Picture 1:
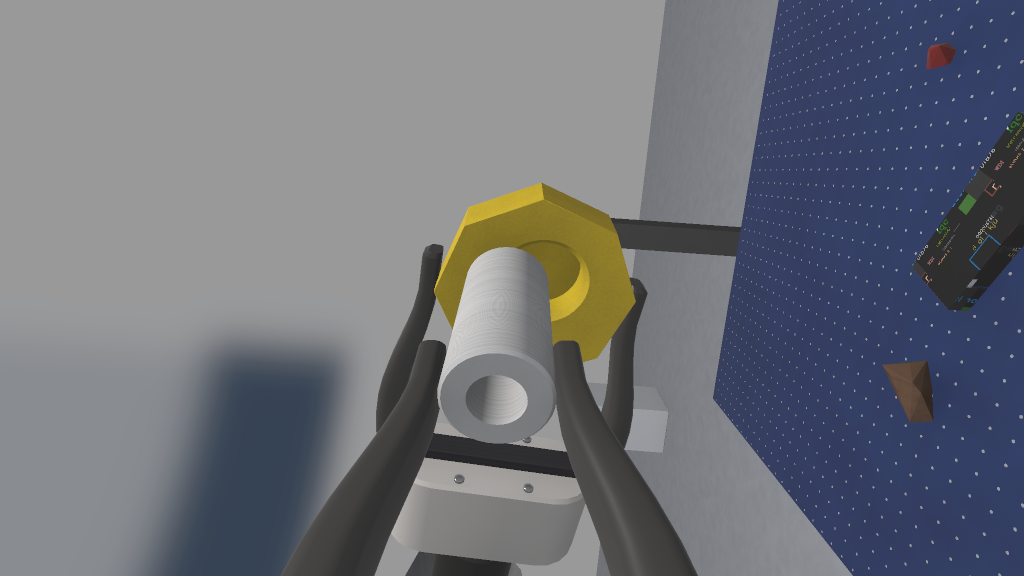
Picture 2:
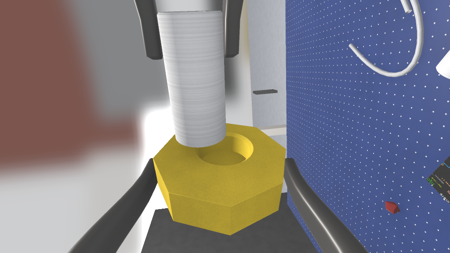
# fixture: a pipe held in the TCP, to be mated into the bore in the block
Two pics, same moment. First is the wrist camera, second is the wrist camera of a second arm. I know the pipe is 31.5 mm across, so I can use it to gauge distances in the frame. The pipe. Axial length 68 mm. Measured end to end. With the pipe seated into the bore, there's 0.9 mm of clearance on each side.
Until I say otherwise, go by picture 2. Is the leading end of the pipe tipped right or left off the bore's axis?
Right

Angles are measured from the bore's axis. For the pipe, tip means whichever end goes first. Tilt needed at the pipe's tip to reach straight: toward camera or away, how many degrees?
Away, 2°

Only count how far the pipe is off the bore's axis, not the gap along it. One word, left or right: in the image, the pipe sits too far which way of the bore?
left

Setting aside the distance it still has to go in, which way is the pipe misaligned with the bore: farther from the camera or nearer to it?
Farther

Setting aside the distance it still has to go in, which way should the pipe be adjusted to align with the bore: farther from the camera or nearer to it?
Nearer
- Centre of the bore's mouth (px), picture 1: x=542, y=282
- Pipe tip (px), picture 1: x=507, y=285
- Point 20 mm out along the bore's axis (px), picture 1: x=545, y=308
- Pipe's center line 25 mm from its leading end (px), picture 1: x=504, y=318
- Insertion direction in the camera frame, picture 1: [0.00, -0.48, 0.88]
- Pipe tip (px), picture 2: x=201, y=133
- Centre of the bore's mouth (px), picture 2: x=224, y=146
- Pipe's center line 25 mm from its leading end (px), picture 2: x=197, y=95
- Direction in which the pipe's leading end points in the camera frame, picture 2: [0.02, 0.88, 0.47]
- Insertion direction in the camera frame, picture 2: [-0.01, 0.87, 0.50]
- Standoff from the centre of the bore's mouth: 9 mm
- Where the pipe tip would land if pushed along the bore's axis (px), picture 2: x=201, y=145
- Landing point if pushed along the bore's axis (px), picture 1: x=507, y=274

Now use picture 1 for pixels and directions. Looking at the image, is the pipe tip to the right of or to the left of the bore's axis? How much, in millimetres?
14 mm left

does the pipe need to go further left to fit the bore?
no
